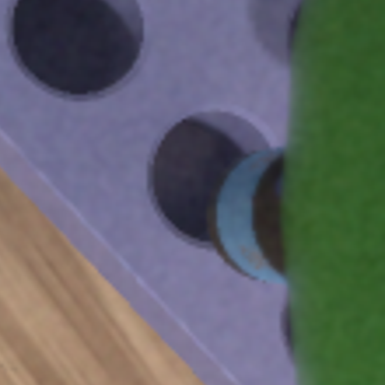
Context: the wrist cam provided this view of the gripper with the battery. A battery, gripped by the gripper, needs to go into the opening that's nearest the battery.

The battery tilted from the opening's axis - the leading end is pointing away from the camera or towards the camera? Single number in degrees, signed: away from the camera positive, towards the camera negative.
0
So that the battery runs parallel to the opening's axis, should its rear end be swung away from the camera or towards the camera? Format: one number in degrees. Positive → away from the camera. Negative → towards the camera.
0
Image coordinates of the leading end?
[268, 215]
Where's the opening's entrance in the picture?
[218, 176]
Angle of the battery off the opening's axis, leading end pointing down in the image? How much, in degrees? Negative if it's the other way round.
0
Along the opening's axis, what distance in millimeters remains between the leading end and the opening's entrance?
22.7 mm
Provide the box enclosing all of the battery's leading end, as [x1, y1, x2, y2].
[206, 150, 328, 280]
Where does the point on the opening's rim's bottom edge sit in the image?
[222, 242]
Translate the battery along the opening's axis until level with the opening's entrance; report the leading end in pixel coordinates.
[208, 216]
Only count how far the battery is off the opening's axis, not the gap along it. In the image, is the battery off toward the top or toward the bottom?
Bottom
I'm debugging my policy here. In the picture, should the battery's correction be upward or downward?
Upward
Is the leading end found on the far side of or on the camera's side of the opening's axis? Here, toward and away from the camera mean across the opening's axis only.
Camera's side
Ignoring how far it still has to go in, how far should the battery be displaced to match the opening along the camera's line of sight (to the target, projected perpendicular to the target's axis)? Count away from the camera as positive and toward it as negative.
+1.7 mm
